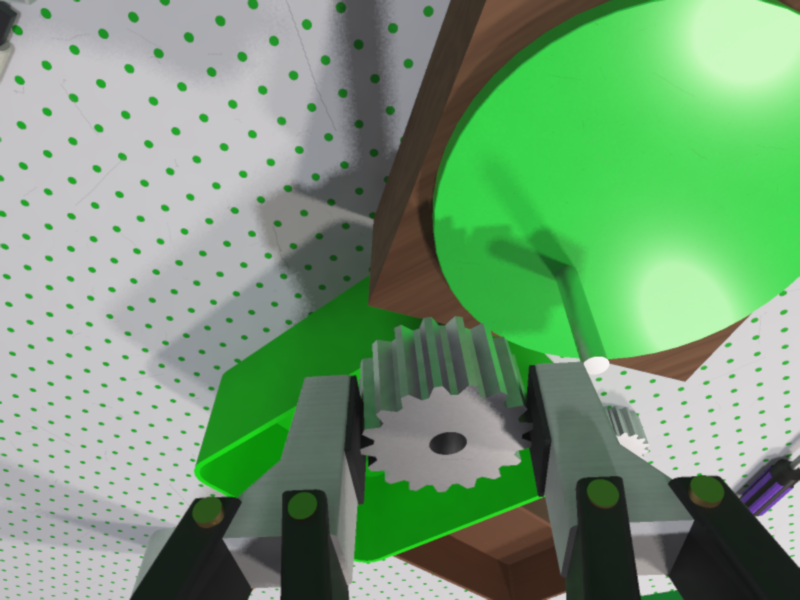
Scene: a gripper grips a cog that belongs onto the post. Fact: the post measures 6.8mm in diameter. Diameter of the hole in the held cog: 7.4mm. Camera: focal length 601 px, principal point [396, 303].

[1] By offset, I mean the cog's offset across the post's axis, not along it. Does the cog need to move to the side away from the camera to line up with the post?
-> Yes

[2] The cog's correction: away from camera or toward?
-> Away from the camera.

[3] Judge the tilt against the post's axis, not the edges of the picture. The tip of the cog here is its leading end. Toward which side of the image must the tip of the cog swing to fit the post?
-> Right

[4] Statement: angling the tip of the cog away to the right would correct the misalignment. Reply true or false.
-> true

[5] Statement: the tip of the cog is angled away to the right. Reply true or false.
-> false

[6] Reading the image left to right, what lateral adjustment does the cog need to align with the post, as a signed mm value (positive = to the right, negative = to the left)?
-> +36.2 mm
